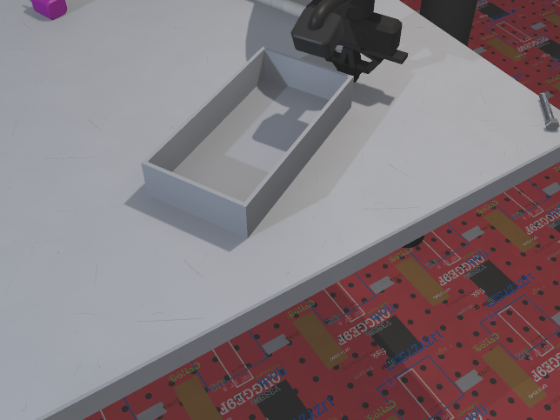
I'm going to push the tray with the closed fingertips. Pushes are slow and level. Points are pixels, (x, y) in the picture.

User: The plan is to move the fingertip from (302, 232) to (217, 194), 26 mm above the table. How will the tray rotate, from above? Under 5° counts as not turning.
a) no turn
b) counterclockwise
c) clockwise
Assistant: c
